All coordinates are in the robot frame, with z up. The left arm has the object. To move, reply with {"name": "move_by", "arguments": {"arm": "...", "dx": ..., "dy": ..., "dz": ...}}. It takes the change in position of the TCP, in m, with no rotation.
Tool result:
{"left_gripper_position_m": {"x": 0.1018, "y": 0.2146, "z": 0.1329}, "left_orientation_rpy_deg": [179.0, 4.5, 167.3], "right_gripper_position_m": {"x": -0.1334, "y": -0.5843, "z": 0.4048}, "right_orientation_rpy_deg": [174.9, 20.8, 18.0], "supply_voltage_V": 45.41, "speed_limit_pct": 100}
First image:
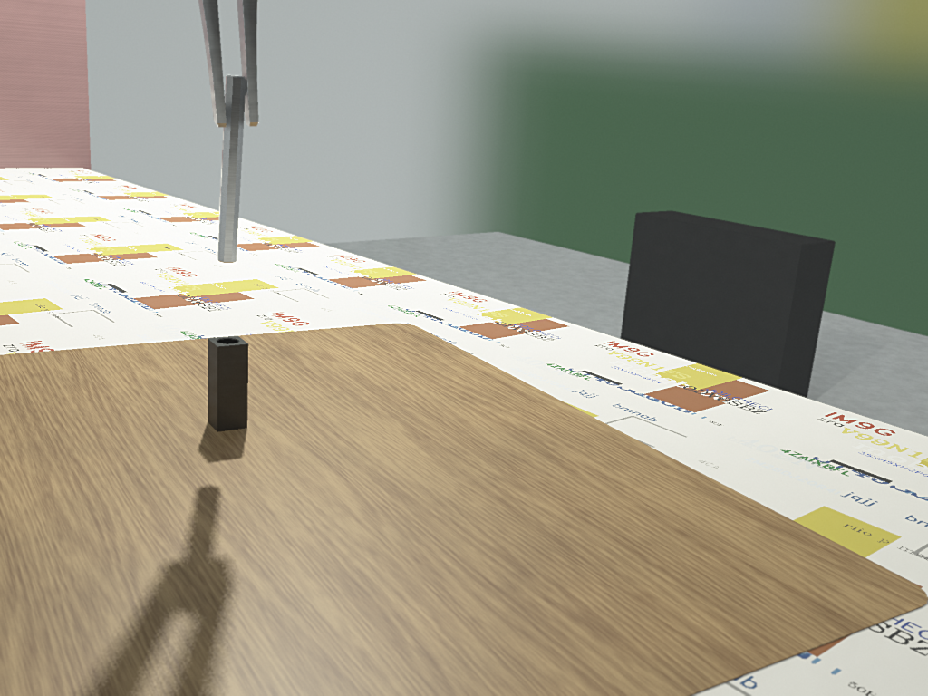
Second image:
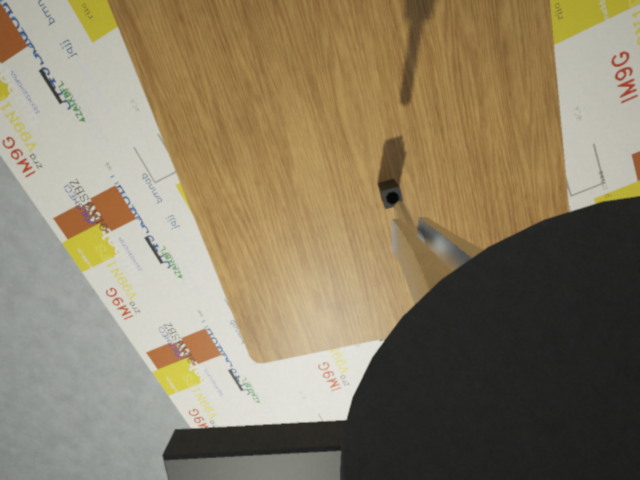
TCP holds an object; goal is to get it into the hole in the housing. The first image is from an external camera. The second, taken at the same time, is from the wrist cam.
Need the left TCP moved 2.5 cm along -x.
{"name": "move_by", "arguments": {"arm": "left", "dx": -0.0250, "dy": 0.0000, "dz": 0.0000}}
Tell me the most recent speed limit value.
100%
